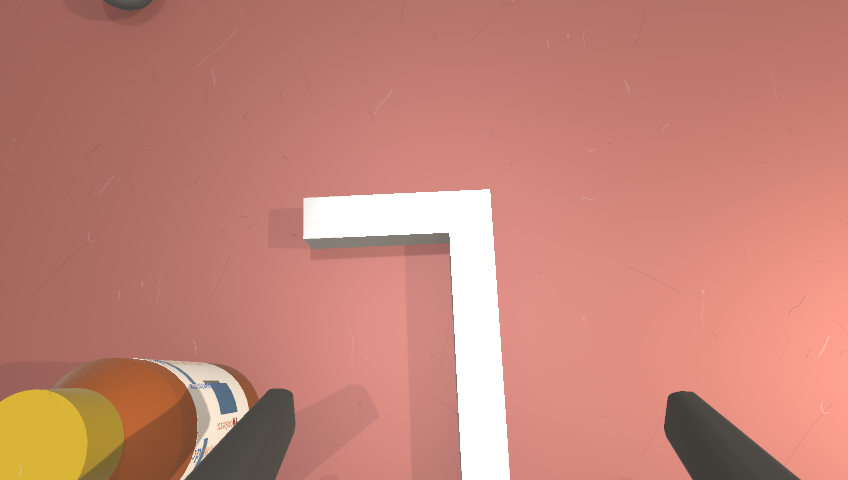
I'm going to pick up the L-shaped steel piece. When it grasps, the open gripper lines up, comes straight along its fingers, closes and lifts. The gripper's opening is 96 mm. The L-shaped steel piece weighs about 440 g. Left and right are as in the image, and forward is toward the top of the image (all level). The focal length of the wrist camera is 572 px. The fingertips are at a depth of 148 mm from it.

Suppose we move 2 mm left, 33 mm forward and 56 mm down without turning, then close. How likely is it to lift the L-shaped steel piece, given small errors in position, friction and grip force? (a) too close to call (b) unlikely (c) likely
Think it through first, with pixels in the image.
Open fingertips: (330, 309) and (592, 310)
Their height above the table: 32 mm
Way in: clear.
Between the pads: nothing. They close 11 mm short of it.
Answer: b

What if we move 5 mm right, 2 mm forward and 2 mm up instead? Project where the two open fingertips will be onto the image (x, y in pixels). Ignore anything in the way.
(311, 404) and (687, 406)

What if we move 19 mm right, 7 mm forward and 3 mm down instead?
(370, 383) and (734, 386)

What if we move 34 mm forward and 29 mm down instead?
(322, 294) and (621, 295)
